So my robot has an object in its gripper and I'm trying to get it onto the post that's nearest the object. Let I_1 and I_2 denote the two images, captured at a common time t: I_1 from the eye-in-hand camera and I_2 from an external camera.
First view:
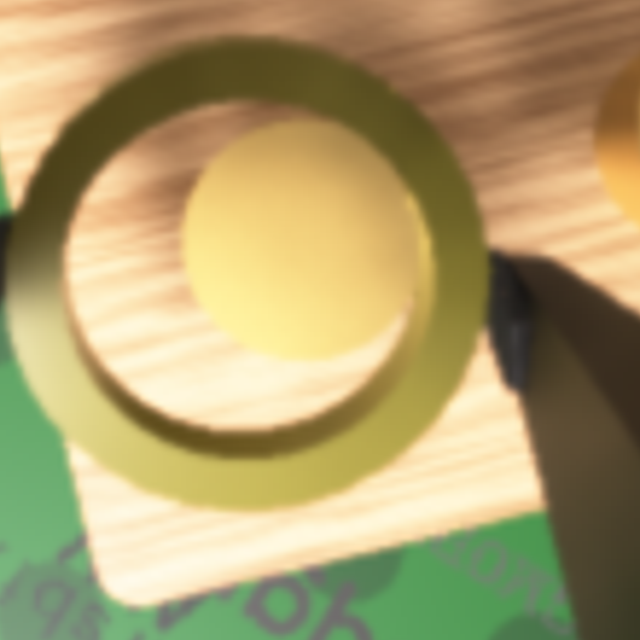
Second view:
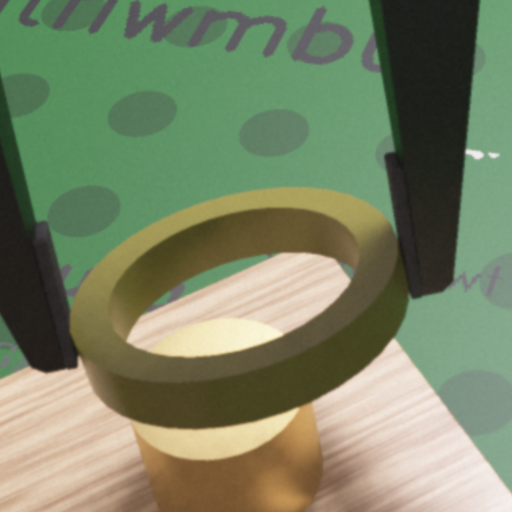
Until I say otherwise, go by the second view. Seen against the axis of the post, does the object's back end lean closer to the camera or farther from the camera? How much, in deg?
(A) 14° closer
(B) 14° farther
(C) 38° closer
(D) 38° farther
B

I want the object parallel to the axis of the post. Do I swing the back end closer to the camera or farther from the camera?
closer

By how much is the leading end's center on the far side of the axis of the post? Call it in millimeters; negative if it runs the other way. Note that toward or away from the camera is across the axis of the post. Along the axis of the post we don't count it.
2.2
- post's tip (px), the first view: (303, 240)
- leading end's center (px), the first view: (244, 262)
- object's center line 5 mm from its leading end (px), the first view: (247, 277)
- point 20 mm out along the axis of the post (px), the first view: (312, 240)
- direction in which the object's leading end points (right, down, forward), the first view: [-0.04, -0.19, 0.98]
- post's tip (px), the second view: (216, 386)
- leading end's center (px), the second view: (247, 324)
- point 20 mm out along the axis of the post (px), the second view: (191, 285)
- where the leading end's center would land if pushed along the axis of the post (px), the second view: (256, 363)
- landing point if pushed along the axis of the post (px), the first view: (244, 261)

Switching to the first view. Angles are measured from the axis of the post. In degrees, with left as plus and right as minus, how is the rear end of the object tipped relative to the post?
-3°
